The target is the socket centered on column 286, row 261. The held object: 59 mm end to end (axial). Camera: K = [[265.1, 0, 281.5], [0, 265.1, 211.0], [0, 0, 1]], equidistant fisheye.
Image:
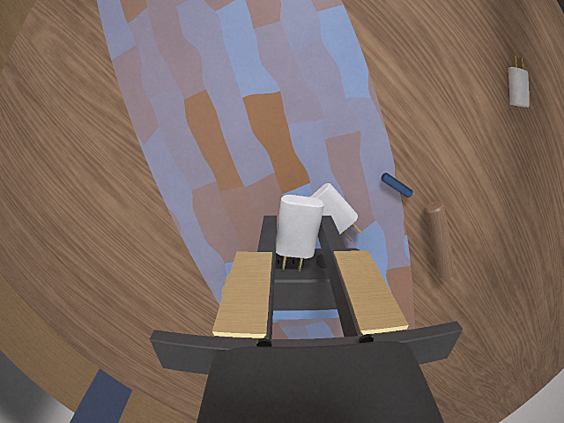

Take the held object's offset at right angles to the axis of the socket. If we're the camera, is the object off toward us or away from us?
toward us
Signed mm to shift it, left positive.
4 mm
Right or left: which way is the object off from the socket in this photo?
It's off to the right.
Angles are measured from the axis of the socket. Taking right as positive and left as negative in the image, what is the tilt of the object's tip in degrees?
-8°
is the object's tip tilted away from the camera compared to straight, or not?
yes
